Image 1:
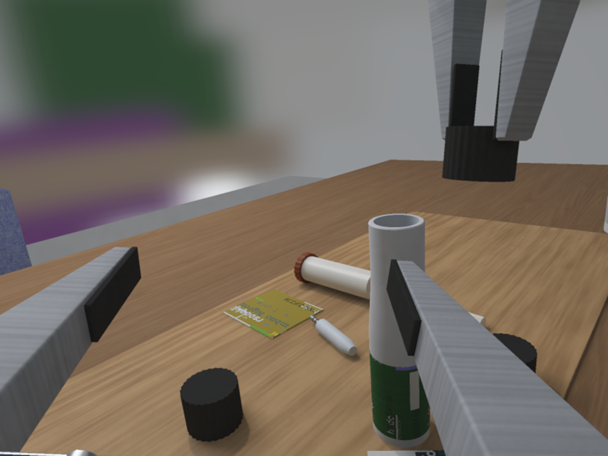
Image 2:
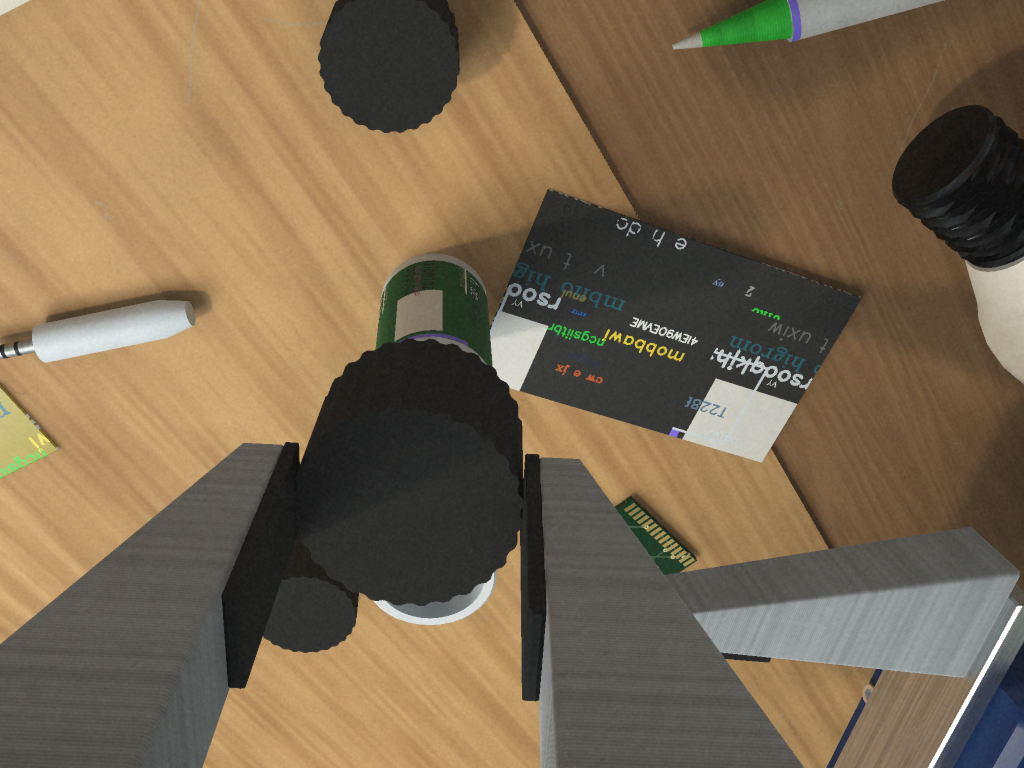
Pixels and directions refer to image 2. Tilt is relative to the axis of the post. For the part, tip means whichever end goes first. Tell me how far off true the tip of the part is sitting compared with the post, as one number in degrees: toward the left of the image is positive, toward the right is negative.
-4°
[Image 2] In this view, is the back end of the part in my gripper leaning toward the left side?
Yes
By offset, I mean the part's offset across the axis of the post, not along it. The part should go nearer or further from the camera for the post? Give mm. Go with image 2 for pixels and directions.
Further, 38 mm.
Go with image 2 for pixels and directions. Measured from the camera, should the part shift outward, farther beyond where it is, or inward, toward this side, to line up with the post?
Outward
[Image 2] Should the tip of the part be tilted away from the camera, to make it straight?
No
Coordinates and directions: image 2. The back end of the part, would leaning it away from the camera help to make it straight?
Yes
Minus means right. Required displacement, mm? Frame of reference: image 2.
-2 mm
